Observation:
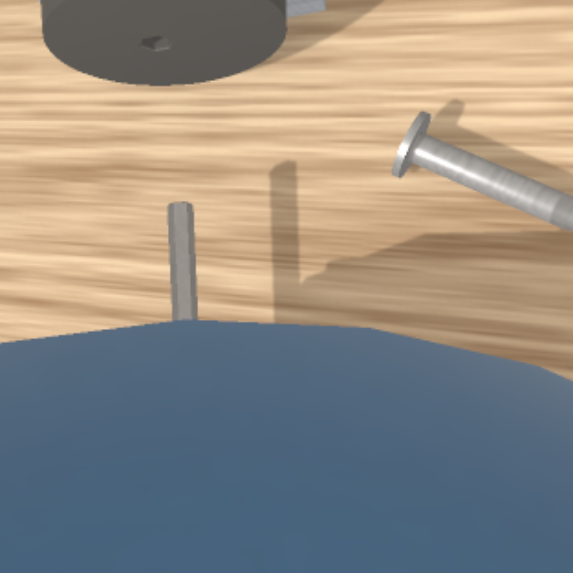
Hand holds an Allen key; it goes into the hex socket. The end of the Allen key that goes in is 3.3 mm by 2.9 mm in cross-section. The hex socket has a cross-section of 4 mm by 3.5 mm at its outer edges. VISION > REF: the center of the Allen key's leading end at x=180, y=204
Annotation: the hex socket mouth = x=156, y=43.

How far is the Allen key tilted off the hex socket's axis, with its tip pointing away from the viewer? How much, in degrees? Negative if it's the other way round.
0
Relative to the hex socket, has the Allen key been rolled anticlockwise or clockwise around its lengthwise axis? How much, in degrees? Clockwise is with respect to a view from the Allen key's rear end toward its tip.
Unclear from this view: probably between 27° clockwise and 6° anticlockwise. A closer look or another angle would help.
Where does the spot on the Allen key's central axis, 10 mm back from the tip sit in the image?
x=183, y=284
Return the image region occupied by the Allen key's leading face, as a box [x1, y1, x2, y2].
[167, 201, 192, 206]
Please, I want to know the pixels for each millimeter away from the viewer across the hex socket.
3.6
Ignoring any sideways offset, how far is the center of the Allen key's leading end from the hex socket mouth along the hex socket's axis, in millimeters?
19.2 mm
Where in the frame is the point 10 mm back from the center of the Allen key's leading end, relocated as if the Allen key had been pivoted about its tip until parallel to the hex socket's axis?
x=183, y=284
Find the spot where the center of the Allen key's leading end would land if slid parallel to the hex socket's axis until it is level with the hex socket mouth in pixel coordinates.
x=172, y=44
